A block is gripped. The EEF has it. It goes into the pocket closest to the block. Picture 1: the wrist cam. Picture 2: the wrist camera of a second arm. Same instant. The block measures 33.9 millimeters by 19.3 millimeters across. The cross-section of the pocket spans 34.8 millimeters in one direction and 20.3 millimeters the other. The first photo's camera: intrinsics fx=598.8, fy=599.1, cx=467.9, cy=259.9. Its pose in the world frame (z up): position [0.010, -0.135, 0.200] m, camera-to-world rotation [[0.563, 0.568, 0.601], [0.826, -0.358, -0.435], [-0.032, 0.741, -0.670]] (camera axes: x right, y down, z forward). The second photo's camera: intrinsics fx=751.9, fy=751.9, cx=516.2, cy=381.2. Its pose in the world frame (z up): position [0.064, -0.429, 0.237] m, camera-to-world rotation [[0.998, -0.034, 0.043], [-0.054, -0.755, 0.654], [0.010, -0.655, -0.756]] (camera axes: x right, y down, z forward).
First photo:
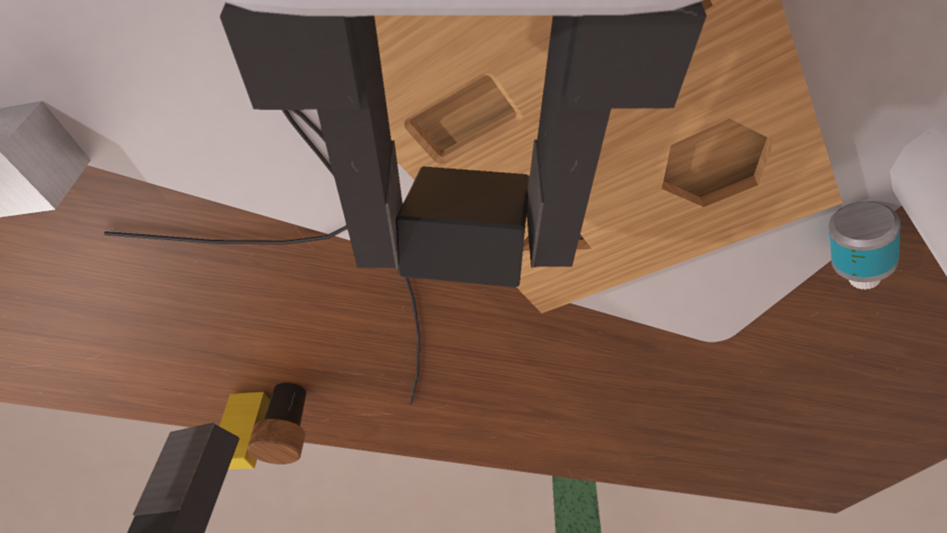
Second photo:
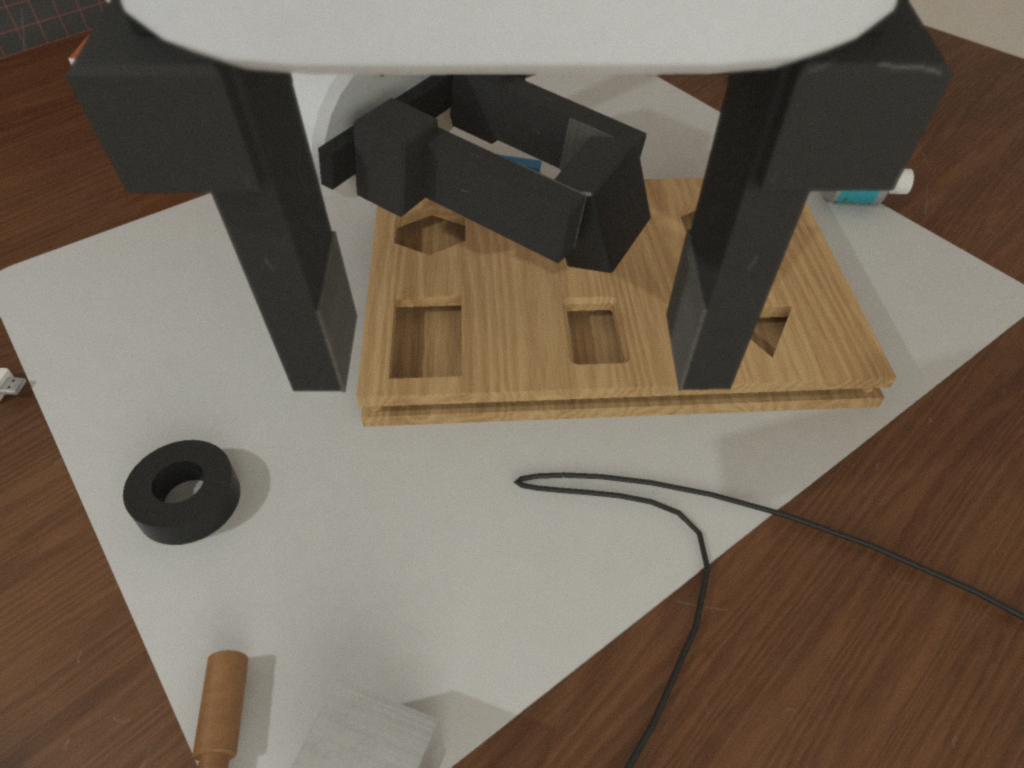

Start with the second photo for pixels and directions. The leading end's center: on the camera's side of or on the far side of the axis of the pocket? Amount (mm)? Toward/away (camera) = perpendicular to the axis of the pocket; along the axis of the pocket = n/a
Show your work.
The second photo: leading end at (609, 242), pocket at (594, 329)
The first photo: leading end at (473, 197), pocket at (462, 121)
Let g be the gap along the axis, d the offset away from the second photo's camera, and s the offset to the right in the second photo
s ≈ 1.5 mm
In the second photo it looks 32.6 mm out along the axis: 0.71 g + 0.7 d = 32.6
In the first photo it looks 22.9 mm out along the axis: 0.57 g - 0.35 d + 0.74 s = 22.9
Solving: g = 41.2 mm, d = 4.8 mm
Answer: Far side, 4.8 mm

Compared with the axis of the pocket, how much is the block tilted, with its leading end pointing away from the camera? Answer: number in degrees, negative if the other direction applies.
-1

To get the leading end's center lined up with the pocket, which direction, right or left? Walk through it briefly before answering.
Leading end at (609, 242), pocket at (594, 329)
Gap along the axis ≈ 41.1 mm
Pushed straight in, it lands at (599, 321)
Its miss has a component of 3.5 px right
Scale that way ≈ 2.43 px/mm
Offset = 3.5 / 2.43 = 1.4 mm
Answer: Left

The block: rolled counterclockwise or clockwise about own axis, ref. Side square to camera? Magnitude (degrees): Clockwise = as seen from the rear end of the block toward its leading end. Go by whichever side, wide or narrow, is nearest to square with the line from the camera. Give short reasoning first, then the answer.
Across its leading end, its midline runs from (589, 239) to (631, 245)
Square to the camera, that would run from (586, 248) to (633, 236)
So it's rolled about 35° clockwise
Answer: Clockwise, 35°

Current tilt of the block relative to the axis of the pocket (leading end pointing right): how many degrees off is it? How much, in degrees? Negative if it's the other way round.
17

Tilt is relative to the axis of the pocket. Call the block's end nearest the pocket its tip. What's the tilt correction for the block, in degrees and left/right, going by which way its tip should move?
17° left

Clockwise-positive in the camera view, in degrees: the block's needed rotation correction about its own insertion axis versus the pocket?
-35°

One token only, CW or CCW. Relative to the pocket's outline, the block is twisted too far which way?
CW
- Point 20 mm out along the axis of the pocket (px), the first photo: (460, 156)
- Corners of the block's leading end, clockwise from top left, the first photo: (422, 167), (527, 175), (523, 226), (423, 218)
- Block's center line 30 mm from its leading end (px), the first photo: (460, 246)
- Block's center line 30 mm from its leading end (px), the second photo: (593, 173)
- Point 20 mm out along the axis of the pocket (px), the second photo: (599, 292)
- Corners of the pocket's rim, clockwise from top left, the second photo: (566, 300), (613, 299), (625, 359), (574, 361)
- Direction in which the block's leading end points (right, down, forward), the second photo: [0.27, 0.67, 0.69]
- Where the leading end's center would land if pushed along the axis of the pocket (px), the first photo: (476, 120)
